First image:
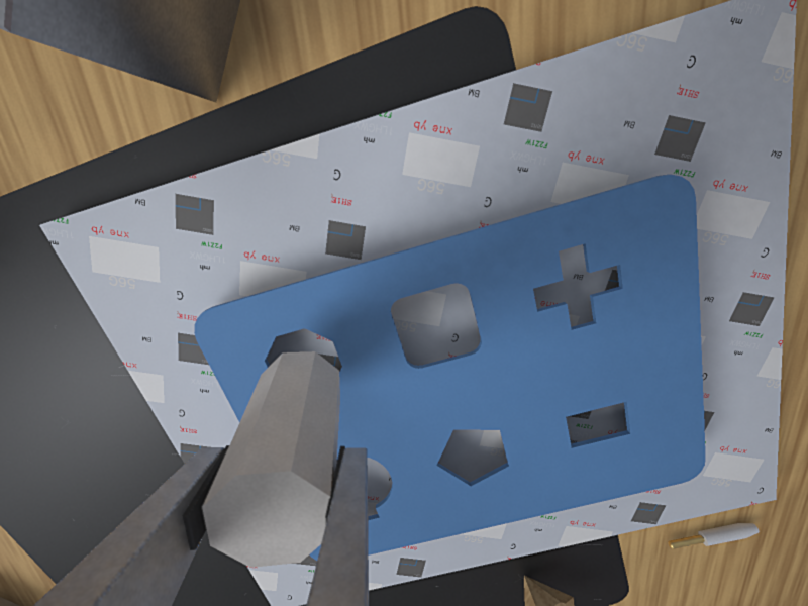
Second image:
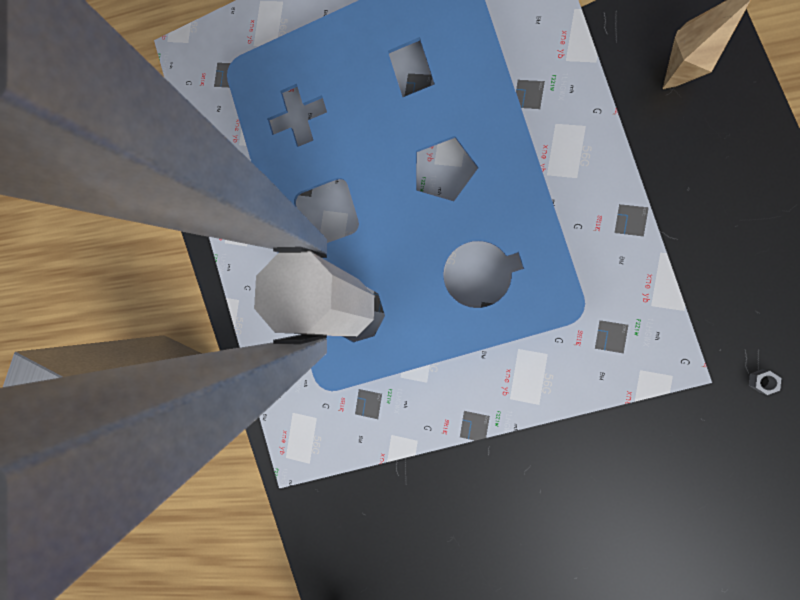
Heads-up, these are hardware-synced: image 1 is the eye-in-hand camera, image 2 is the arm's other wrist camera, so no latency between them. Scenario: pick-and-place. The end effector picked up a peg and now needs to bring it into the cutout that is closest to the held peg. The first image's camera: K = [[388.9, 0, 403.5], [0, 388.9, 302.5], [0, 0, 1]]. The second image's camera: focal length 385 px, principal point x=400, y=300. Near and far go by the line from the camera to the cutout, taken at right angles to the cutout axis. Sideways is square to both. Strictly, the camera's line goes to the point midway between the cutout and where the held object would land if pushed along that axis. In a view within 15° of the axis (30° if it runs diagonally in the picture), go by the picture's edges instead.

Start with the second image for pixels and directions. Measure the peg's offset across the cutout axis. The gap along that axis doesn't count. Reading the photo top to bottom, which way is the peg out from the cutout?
Toward the top
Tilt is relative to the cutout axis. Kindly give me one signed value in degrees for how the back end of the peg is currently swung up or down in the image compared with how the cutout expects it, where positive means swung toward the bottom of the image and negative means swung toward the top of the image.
-6°
